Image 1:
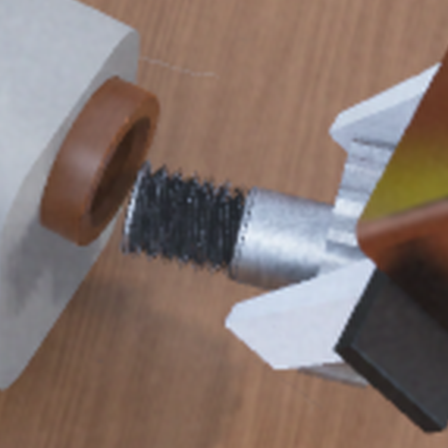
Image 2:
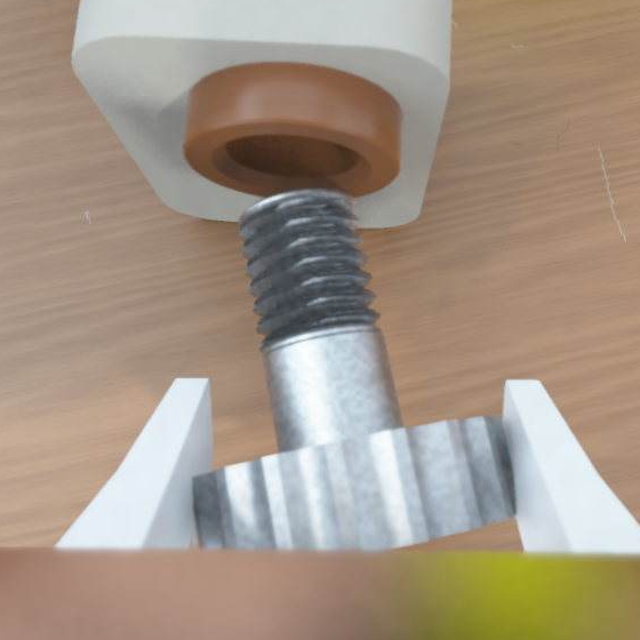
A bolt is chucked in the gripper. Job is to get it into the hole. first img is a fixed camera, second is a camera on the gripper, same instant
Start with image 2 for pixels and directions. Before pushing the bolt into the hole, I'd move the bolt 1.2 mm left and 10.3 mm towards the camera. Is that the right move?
Not yet. Swing the bolt's tail end 15 deg left and 2 deg away from the camera, pivoting on its tip. Then make that move, and guide it straight in.
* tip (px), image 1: [132, 207]
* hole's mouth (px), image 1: [119, 172]
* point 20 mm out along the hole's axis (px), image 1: [209, 217]
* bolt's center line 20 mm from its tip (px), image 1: [230, 230]
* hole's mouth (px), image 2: [291, 166]
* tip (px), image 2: [296, 209]
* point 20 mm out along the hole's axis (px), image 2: [282, 294]
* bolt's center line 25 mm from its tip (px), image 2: [325, 358]
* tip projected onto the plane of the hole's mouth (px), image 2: [297, 190]
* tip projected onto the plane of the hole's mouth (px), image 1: [117, 199]

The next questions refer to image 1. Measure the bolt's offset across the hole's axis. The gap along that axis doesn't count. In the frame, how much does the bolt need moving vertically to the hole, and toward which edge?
5.0 mm, toward the top edge

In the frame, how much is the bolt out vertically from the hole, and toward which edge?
5.0 mm, toward the bottom edge
